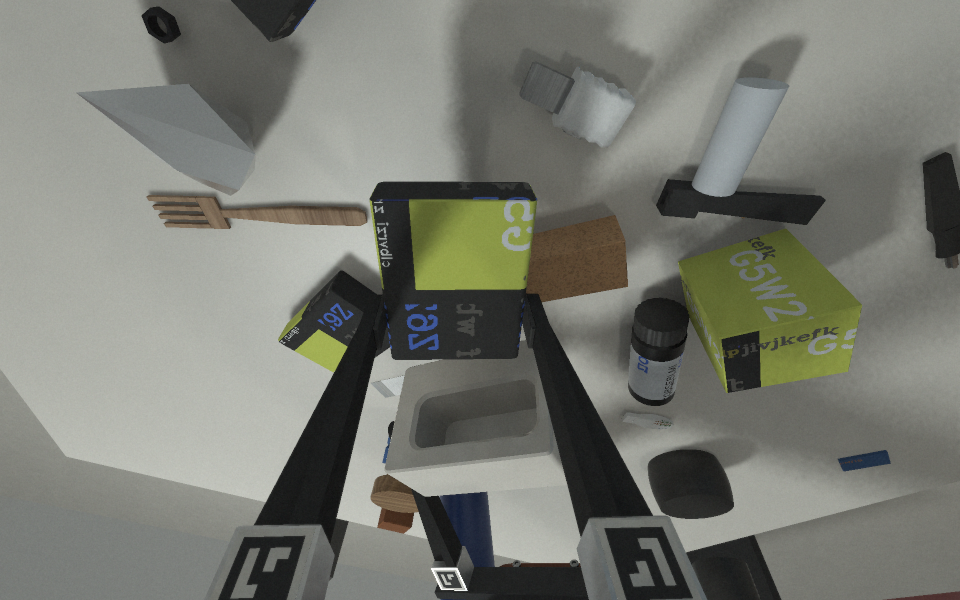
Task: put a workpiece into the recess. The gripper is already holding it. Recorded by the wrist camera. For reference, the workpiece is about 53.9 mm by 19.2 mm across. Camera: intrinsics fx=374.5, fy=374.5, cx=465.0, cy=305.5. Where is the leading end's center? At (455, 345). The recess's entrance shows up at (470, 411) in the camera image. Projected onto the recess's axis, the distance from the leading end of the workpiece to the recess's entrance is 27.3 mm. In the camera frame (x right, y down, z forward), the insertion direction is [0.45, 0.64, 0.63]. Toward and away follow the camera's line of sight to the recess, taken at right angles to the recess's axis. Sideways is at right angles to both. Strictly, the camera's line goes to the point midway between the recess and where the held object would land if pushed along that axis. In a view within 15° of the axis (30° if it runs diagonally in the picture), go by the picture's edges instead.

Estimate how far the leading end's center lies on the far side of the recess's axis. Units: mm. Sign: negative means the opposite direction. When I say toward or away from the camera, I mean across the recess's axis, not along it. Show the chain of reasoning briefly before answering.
Leading end at (455, 345), recess at (470, 411)
Gap along the axis ≈ 27.3 mm
Pushed straight in, it lands at (481, 376)
Its miss has a component of 18.6 px away from the camera
Scale that way ≈ 1.65 px/mm
Offset = 18.6 / 1.65 = 11.3 mm
Answer: 11.3

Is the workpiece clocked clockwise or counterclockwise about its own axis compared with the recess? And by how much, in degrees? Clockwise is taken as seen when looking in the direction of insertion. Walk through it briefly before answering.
Across its leading end, its midline runs from (394, 345) to (514, 344)
Matched to the recess, that would run from (396, 339) to (515, 350)
So it's rolled about 9° counterclockwise
Answer: 9° counterclockwise

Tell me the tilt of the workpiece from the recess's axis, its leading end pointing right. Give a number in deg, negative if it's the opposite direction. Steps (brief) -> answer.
Leading end at (455, 345)
50 mm back along its center line: (454, 241)
If it were straight, that would be at (390, 265)
The difference has a component of 63.7 px right
At about 2.74 px/mm, that's 63.7 / 2.74 = 23.2 mm
Its tail end leans asin(23.2 / 50) = 28° that way, so its leading end points left
Answer: -28

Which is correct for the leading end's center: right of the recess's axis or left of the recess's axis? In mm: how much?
14.4 mm right
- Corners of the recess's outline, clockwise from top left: (419, 397), (533, 374), (536, 430), (410, 447)
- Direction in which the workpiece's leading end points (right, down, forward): [-0.01, 0.81, 0.58]
